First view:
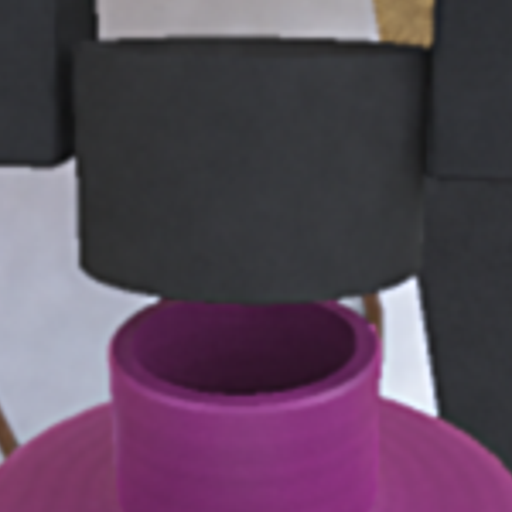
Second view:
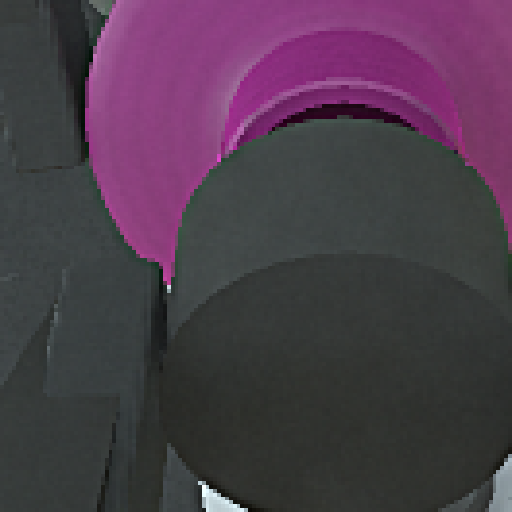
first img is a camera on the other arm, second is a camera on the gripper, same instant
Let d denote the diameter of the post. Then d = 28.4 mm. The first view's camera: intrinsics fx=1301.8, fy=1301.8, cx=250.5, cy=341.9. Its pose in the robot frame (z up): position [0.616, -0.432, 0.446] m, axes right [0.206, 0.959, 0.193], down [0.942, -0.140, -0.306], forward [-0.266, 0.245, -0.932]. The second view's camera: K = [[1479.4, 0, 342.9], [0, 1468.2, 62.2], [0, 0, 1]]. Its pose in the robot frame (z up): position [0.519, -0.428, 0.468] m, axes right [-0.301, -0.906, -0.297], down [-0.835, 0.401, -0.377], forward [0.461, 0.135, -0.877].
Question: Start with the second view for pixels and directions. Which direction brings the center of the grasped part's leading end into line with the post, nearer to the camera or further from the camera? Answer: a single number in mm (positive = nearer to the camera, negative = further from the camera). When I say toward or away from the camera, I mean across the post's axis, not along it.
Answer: +2.7
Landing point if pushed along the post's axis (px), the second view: [341, 223]
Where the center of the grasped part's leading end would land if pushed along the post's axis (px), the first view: [250, 328]
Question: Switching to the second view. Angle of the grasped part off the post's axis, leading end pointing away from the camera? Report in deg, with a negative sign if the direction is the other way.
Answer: -11
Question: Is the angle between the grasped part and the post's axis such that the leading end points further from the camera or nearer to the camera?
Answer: Nearer
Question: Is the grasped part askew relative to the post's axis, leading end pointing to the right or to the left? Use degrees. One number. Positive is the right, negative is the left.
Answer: 0
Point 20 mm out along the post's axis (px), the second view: [345, 288]
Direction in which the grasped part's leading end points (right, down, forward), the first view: [-0.01, 0.96, 0.28]
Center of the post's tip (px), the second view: [343, 201]
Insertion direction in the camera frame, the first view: [0.01, 0.89, 0.46]
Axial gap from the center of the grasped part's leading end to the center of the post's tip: 7.5 mm
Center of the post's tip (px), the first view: [244, 339]
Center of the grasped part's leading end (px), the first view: [249, 263]
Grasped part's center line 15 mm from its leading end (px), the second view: [344, 350]
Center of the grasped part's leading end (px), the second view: [342, 254]
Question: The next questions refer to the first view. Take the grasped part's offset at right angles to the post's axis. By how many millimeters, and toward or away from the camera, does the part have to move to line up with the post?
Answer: 2.6 mm toward the camera.
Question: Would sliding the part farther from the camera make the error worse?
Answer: Yes
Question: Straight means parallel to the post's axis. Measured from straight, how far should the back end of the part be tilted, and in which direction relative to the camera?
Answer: 11°, toward the camera
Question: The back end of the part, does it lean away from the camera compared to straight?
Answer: Yes
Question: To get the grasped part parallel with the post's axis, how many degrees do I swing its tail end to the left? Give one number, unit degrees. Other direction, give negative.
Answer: +1
